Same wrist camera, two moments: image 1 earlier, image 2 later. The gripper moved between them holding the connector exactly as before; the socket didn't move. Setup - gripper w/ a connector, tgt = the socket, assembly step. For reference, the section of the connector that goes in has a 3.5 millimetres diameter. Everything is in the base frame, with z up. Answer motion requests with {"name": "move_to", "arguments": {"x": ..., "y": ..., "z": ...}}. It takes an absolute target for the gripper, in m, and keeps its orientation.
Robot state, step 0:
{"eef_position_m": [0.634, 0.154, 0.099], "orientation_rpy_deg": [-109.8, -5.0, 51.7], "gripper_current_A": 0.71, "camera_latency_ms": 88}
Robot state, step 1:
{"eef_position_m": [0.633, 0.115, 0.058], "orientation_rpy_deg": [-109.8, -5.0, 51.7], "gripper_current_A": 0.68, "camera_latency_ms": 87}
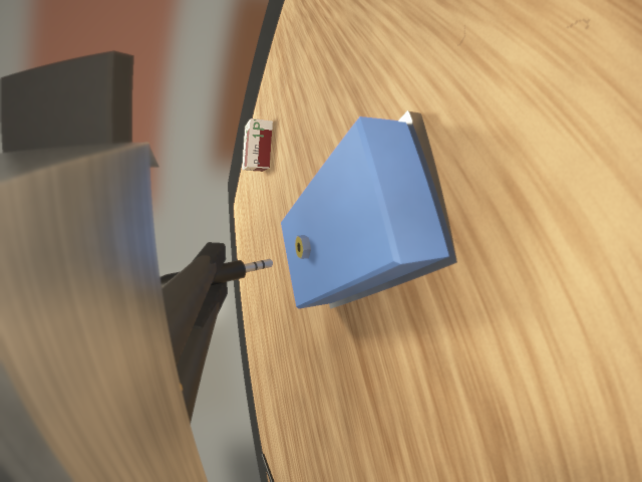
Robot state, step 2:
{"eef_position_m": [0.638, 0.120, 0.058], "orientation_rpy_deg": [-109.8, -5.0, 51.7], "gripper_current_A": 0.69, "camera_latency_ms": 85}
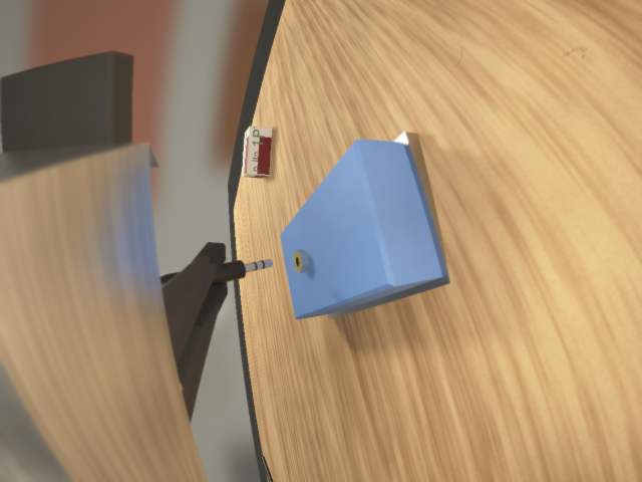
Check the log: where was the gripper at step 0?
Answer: [0.634, 0.154, 0.099]
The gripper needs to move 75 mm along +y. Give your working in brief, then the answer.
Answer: Now at [0.638, 0.120, 0.058]
Move by [0.000, 0.075, 0.000]
x: 0.638 + 0.000 = 0.638
y: 0.120 + 0.075 = 0.195
z: 0.058 + 0.000 = 0.058
So: {"name": "move_to", "arguments": {"x": 0.638, "y": 0.195, "z": 0.058}}
